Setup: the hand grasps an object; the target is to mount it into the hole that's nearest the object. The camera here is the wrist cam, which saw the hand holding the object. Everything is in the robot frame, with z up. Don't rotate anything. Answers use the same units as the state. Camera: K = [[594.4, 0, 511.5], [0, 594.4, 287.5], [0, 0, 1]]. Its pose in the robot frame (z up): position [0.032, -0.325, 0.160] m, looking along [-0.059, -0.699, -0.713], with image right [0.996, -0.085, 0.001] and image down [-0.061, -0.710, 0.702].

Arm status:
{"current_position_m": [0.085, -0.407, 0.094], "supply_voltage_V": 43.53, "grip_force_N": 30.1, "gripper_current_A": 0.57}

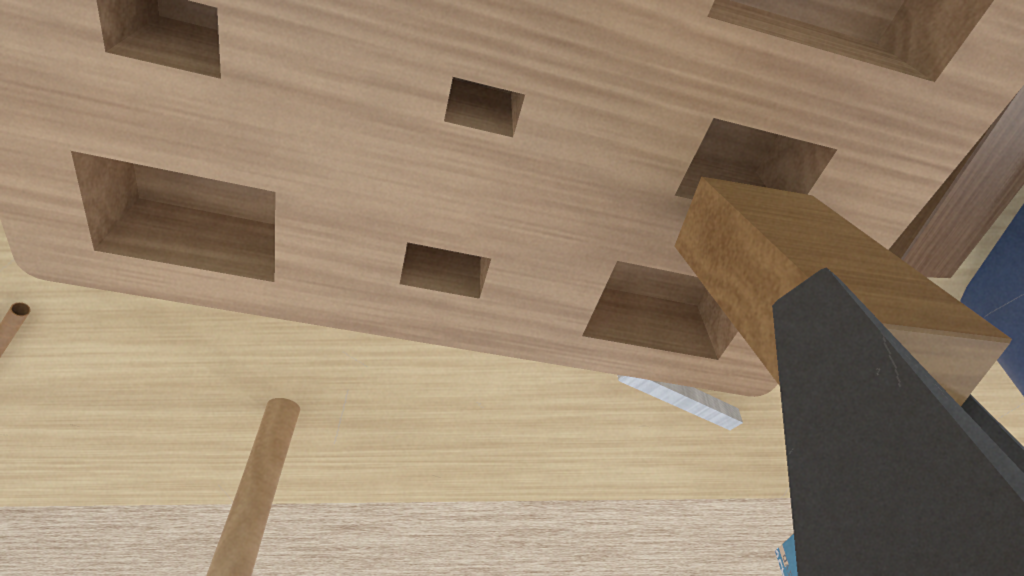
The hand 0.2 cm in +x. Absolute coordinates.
[0.087, -0.407, 0.094]
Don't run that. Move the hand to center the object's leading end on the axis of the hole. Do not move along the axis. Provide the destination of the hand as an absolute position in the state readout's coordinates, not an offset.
[0.088, -0.398, 0.093]
